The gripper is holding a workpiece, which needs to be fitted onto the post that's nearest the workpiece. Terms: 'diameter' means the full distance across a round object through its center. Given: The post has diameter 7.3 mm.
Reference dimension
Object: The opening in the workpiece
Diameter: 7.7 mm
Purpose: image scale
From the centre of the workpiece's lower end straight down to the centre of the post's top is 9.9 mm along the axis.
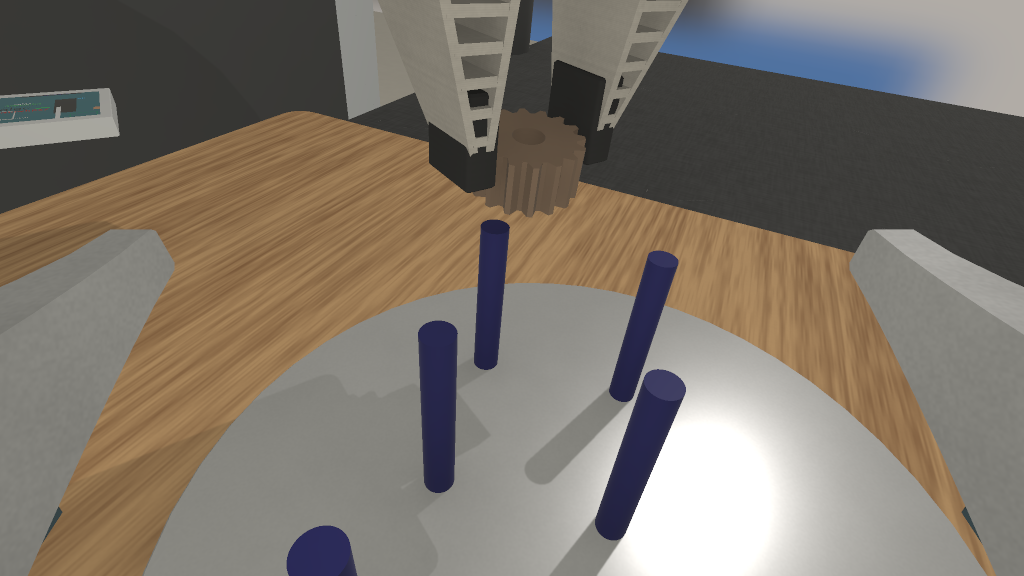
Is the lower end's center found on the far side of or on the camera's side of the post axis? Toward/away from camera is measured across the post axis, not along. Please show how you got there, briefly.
Lower end at (522, 183), post at (495, 226)
Gap along the axis ≈ 9.9 mm
Pushed straight on, it lands at (519, 219)
Its miss has a component of 9.5 px away from the camera
Scale that way ≈ 1.97 px/mm
Offset = 9.5 / 1.97 = 4.8 mm
Answer: Far side
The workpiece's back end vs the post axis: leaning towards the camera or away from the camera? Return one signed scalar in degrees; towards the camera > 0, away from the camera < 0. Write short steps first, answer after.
Lower end at (522, 183)
10 mm back along its center line: (527, 147)
If it were straight, that would be at (526, 144)
The difference has a component of 2.4 px towards the camera
At about 1.62 px/mm, that's 2.4 / 1.62 = 1.5 mm
Its back end leans asin(1.5 / 10) = 9° that way, so its lower end points away from the camera
Answer: 9
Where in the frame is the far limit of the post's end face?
(496, 219)
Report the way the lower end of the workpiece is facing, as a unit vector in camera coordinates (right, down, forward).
[-0.09, 0.70, 0.71]
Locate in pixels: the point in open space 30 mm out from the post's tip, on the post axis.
(503, 104)
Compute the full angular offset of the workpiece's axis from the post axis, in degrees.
9
